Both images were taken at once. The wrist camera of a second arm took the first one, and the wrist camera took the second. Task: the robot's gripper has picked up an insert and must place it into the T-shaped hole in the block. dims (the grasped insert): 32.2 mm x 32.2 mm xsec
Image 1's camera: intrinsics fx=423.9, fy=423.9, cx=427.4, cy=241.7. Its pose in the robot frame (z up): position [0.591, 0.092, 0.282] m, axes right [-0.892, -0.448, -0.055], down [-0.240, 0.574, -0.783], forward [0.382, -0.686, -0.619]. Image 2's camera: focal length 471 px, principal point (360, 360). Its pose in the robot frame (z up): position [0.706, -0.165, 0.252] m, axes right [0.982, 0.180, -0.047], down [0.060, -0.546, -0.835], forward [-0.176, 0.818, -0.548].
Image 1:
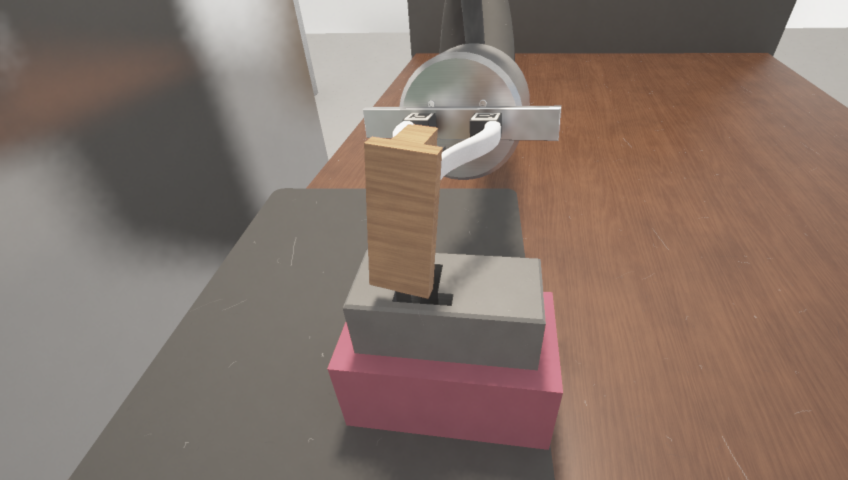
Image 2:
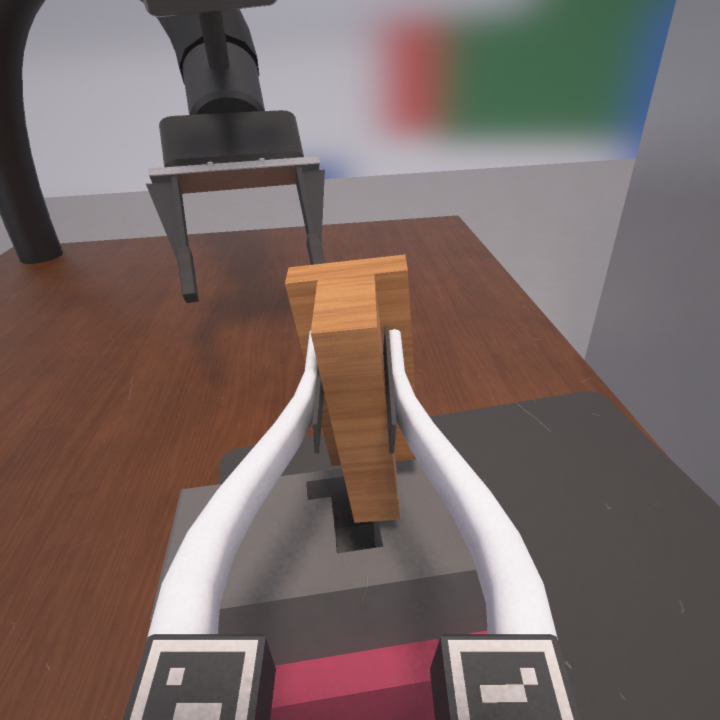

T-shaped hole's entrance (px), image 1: (426, 282)
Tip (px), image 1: (408, 273)
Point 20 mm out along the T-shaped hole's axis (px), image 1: (424, 255)
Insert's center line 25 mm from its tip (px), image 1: (409, 234)
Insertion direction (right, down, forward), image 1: [0.06, 0.78, 0.62]
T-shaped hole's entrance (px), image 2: (354, 509)
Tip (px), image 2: (375, 479)
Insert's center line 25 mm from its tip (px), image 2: (368, 432)
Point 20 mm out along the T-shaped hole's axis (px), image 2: (350, 469)
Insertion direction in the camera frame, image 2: [0.05, 0.84, 0.55]
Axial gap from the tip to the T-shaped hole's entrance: 9.6 mm
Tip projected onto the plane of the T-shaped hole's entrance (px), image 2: (376, 498)
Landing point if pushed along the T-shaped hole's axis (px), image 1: (409, 286)

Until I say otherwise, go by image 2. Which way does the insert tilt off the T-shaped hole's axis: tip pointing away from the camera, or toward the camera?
Away

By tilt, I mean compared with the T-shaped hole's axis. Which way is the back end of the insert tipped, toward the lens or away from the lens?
Toward the lens

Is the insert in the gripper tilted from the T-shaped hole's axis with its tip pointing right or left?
Right

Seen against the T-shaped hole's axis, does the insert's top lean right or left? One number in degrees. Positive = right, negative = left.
-4.5

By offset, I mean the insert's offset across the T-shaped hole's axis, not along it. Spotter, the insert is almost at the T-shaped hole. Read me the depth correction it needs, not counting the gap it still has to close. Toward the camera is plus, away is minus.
+4.6 mm

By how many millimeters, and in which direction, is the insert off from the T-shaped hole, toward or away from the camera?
4.6 mm away from the camera

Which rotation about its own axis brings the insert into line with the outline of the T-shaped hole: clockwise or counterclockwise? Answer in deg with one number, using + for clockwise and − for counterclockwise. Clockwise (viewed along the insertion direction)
-8.0

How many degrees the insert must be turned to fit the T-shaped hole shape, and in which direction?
8.0° counterclockwise
